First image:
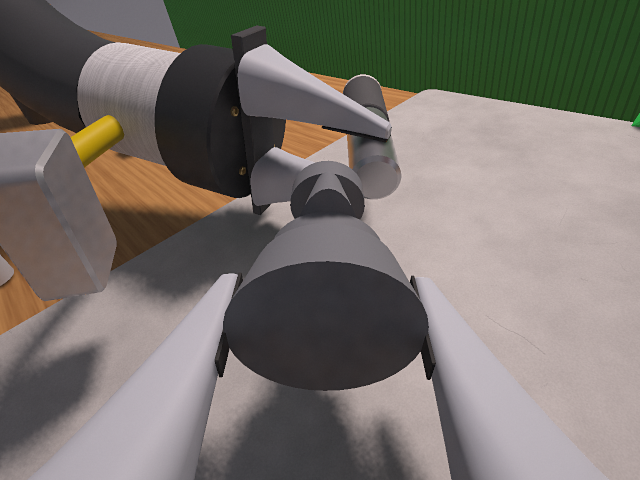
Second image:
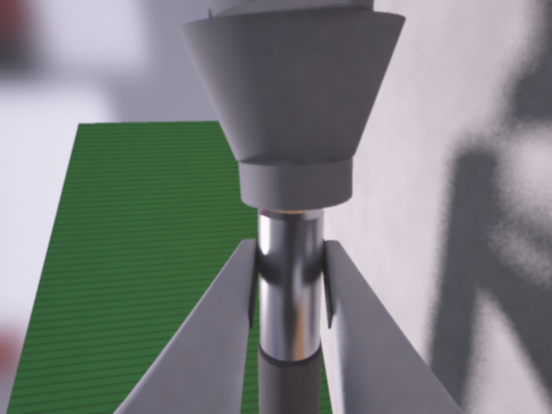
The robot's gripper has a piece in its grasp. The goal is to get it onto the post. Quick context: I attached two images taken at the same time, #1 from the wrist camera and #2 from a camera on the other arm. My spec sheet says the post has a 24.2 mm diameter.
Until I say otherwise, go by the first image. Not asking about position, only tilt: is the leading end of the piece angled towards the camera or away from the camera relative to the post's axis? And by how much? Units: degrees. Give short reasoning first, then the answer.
If it were straight, the piece would be seen about 34° from end-on
It's seen about 32° from end-on
Its back end leans 34 - 32 = 2° towards the camera, so its leading end points away from the camera
So: 2 deg away
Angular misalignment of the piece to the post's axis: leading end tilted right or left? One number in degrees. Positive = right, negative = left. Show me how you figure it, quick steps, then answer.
Leading end at [327, 192]
50 mm back along its center line: [326, 269]
If it were straight, that would be at [326, 273]
The difference has a component of 1.3 px right
At about 2.89 px/mm, that's 1.3 / 2.89 = 0.4 mm
Its back end leans asin(0.4 / 50) = 0° that way
So: 0
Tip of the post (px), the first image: [375, 180]
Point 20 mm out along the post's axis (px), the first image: [379, 206]
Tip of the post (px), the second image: [291, 205]
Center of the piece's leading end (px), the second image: [296, 195]
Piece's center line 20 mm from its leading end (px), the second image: [294, 124]
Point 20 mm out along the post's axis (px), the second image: [291, 149]
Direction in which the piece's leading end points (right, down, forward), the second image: [0.04, 0.97, 0.26]
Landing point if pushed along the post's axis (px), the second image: [296, 225]
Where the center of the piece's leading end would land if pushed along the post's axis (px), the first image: [327, 181]
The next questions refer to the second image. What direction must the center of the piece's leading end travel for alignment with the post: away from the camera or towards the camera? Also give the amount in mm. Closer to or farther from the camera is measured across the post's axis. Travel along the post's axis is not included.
22.2 mm away
